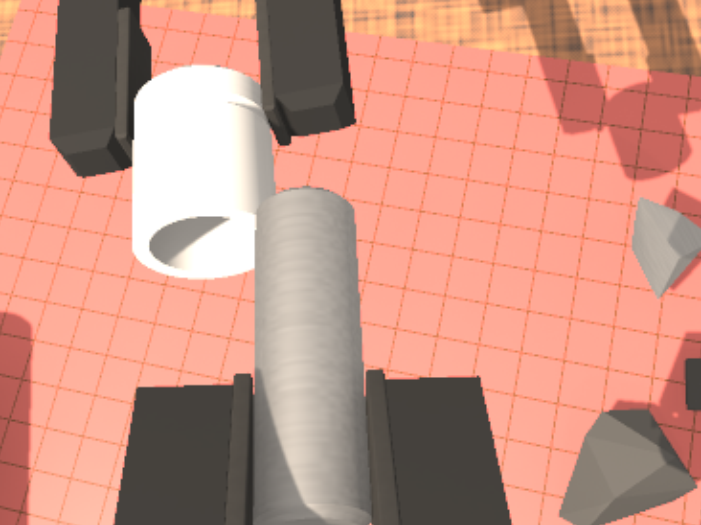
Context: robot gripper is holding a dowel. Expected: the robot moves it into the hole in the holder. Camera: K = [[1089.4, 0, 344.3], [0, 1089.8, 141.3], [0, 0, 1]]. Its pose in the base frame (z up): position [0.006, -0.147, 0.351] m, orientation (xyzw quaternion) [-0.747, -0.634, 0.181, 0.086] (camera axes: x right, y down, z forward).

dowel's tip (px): (305, 208)
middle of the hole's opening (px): (206, 245)
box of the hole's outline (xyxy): [149, 216, 262, 271]
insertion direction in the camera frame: [-0.10, -0.82, 0.56]
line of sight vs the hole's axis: 61 degrees
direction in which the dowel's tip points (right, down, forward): [-0.04, -0.81, 0.58]
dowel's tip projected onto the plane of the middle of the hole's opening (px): (301, 170)
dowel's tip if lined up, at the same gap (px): (207, 281)
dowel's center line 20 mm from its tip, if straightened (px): (319, 370)
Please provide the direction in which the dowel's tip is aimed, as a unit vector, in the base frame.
[-0.97, 0.05, -0.24]
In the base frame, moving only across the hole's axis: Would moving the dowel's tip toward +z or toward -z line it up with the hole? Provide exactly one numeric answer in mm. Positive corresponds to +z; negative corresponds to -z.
-13
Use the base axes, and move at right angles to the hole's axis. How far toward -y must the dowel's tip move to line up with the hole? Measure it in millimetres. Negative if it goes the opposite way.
16
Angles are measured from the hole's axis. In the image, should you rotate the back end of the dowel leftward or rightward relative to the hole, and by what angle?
Rightward, 3°
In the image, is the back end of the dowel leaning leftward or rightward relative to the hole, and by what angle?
Leftward, 3°
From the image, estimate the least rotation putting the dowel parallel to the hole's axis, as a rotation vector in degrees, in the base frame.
[-1, 2, 3]
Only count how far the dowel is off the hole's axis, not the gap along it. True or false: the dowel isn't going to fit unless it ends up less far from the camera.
False
